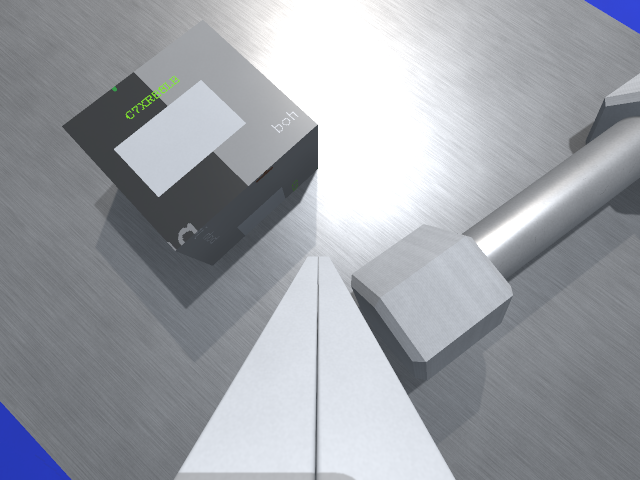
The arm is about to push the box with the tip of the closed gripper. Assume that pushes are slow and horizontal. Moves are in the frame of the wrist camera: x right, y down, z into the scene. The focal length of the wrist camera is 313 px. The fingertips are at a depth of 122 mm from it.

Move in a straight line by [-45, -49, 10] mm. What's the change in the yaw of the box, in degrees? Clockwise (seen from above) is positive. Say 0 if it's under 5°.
0
